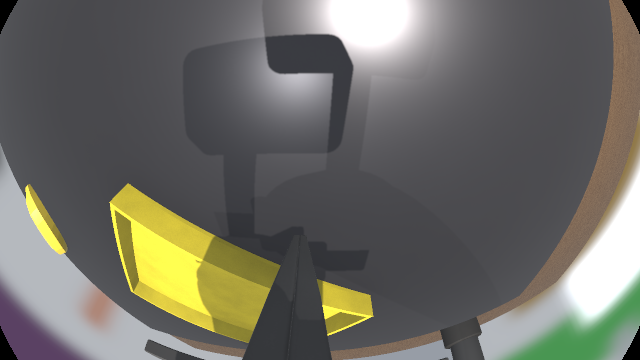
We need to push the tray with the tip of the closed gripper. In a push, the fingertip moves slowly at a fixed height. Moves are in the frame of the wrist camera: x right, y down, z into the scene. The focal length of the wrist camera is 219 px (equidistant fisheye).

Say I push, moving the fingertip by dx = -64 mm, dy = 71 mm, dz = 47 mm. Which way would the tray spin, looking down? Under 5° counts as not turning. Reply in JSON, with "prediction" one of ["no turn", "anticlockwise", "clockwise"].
{"prediction": "no turn"}

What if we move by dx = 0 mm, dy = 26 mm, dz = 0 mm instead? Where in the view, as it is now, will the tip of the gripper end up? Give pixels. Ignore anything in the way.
(301, 282)
